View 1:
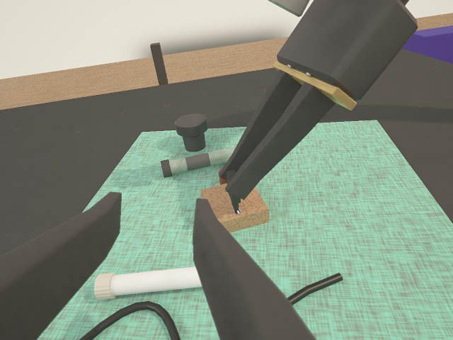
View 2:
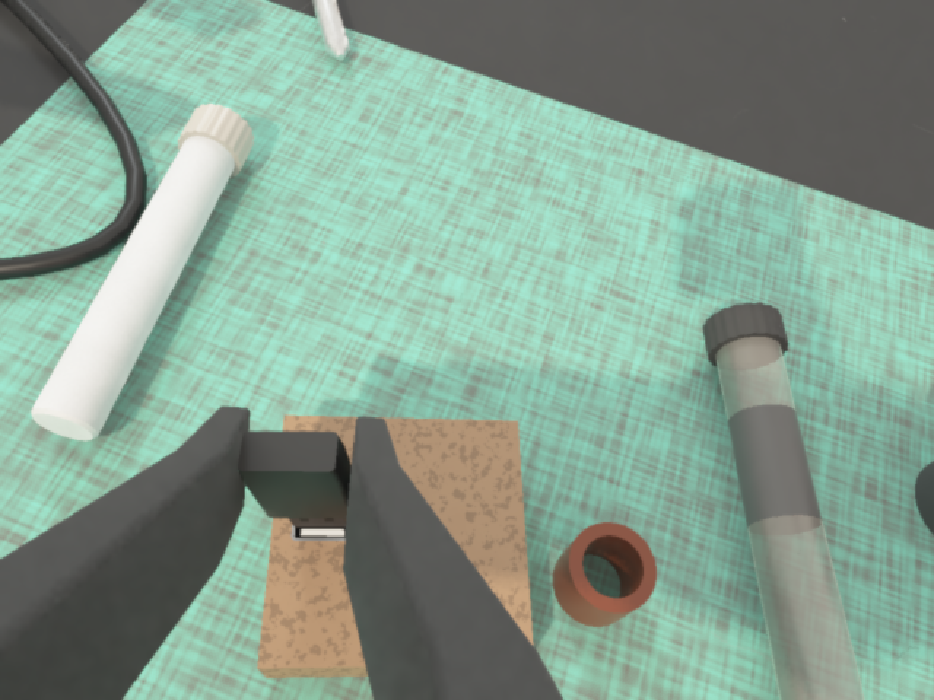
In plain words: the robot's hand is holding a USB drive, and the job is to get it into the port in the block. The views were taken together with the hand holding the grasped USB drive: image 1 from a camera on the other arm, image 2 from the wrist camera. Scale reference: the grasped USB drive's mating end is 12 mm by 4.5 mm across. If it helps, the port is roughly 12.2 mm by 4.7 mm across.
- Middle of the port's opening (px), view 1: [236, 209]
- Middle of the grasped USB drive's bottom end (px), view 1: [235, 206]
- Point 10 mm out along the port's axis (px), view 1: [235, 201]
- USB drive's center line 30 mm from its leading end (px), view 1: [233, 183]
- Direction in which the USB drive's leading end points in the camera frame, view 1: [0.08, 0.77, 0.63]
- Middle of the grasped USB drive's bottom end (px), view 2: [322, 517]
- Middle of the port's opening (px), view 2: [322, 527]
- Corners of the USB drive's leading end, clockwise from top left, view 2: [296, 507], [350, 507], [348, 527], [293, 527]
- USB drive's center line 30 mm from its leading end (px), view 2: [297, 468]
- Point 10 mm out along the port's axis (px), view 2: [320, 513]
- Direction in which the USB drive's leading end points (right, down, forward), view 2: [-0.02, 0.50, 0.87]
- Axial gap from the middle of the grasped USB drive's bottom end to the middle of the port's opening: 4.2 mm
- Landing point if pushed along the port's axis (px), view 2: [323, 523]
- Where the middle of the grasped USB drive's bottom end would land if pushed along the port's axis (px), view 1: [235, 210]
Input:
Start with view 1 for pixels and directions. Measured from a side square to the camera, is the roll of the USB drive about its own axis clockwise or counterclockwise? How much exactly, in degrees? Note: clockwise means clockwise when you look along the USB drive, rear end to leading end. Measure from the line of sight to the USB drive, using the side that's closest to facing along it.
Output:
Unclear from this view: somewhere between 10.0° clockwise and 19.0° counterclockwise. I'd look again from closer, or from another side.
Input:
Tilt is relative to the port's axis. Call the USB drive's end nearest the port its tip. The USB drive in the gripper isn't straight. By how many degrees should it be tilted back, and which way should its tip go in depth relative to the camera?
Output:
5.7°, tip toward the camera
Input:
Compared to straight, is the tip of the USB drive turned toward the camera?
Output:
No
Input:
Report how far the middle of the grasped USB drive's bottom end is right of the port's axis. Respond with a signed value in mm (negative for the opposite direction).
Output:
-0.9
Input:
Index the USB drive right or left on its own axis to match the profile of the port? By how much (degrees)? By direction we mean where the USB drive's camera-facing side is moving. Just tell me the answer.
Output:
Right, 1.7°
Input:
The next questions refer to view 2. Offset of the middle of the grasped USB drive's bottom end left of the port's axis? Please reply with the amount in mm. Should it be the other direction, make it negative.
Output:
-0.2
